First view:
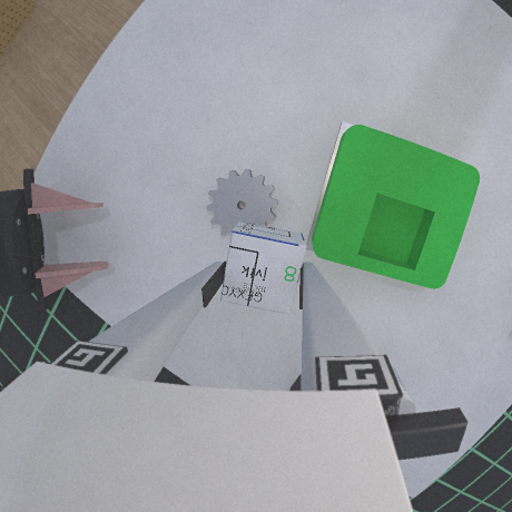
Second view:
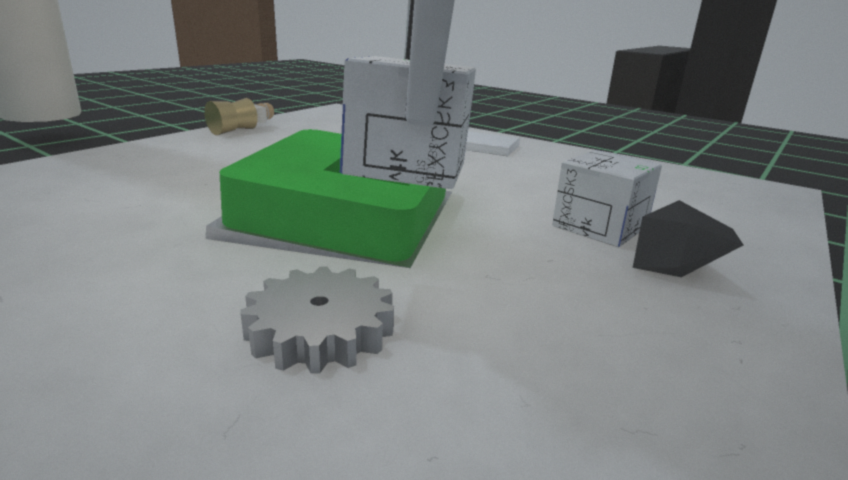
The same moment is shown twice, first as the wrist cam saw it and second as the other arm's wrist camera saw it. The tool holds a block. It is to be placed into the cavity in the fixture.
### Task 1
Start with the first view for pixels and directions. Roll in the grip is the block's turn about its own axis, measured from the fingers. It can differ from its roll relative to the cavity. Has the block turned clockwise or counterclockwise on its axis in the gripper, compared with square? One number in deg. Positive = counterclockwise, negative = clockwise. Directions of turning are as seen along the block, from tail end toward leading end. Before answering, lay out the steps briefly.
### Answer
Across its leading end, its midline runs from (235, 250) to (294, 262)
Square in the fingers, that would run from (235, 257) to (294, 256)
So it's rolled about 13° clockwise
=> -13
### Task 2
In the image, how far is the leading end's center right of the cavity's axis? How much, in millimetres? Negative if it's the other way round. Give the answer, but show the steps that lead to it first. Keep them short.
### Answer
Leading end at (264, 256), cavity at (397, 233)
Gap along the axis ≈ 26.3 mm
Pushed straight in, it lands at (269, 246)
Its miss has a component of 128.9 px left
Scale that way ≈ 1.54 px/mm
Offset = 128.9 / 1.54 = 83.7 mm
=> -83.7
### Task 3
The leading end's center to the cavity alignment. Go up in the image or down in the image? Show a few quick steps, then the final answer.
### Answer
Leading end at (264, 256), cavity at (397, 233)
Gap along the axis ≈ 26.3 mm
Pushed straight in, it lands at (269, 246)
Its miss has a component of 13.9 px down in the image
Scale that way ≈ 1.52 px/mm
Offset = 13.9 / 1.52 = 9.1 mm
=> up
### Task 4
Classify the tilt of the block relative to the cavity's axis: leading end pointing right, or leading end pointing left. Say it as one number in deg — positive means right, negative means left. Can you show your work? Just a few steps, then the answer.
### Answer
Leading end at (264, 256)
30 mm back along its center line: (262, 271)
If it were straight, that would be at (258, 272)
The difference has a component of 4.4 px right
At about 2.01 px/mm, that's 4.4 / 2.01 = 2.2 mm
Its tail end leans asin(2.2 / 30) = 4° that way, so its leading end points left
=> -4
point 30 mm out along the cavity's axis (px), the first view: (410, 242)
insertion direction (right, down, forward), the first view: [0.00, -0.22, 0.98]
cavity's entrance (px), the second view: (378, 165)
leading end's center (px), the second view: (406, 169)
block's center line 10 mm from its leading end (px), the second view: (409, 140)
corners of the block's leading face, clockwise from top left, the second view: (342, 174), (369, 153), (461, 165), (451, 189)
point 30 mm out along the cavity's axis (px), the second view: (383, 105)
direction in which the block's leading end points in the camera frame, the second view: [-0.10, 0.93, 0.36]
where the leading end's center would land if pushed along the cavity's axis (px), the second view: (399, 239)
